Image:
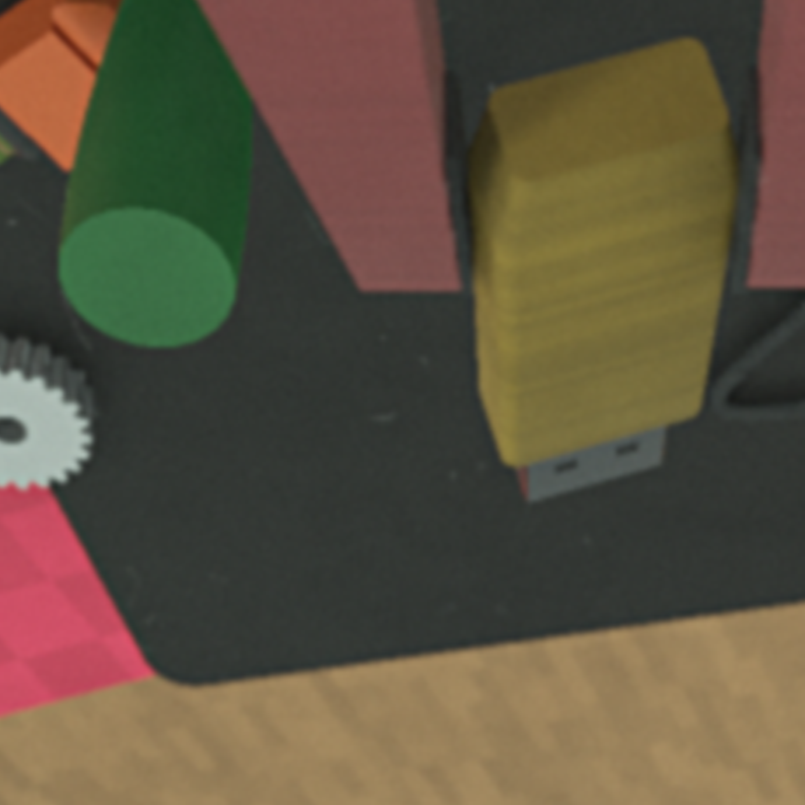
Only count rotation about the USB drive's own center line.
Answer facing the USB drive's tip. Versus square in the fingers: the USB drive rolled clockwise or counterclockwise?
clockwise
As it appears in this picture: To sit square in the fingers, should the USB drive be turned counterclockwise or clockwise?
clockwise
